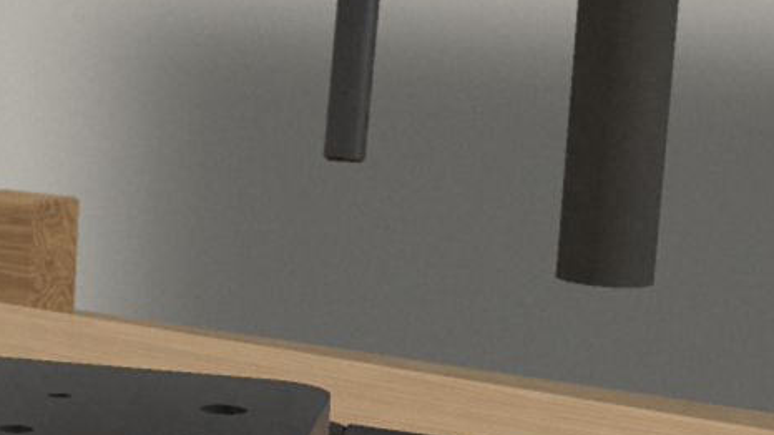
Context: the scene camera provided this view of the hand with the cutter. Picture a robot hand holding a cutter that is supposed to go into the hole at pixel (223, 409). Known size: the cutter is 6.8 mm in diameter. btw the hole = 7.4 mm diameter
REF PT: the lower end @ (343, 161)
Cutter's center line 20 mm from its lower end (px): (355, 35)
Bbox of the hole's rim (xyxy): [198, 404, 247, 414]
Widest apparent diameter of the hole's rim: 49 px
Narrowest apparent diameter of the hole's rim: 10 px
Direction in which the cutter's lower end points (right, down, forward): [-0.09, 0.99, 0.08]
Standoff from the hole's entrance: 37.1 mm
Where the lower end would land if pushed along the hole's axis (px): (329, 390)

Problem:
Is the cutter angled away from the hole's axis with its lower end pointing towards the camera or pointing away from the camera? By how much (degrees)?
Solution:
Towards, 4 degrees

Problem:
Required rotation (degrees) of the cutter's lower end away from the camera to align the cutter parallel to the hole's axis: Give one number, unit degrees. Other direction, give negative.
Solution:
4

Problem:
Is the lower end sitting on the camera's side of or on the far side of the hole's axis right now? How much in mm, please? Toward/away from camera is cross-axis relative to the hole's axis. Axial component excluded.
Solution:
Far side, 20.3 mm

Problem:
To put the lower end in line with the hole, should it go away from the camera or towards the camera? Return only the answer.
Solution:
Towards

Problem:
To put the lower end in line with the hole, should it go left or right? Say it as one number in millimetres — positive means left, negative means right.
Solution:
16.3

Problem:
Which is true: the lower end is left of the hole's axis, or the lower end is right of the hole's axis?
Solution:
Right

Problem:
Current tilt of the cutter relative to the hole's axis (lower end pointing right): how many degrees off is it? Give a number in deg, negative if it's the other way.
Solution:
-2

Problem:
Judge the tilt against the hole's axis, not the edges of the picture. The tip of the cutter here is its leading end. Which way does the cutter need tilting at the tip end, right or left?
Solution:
Right
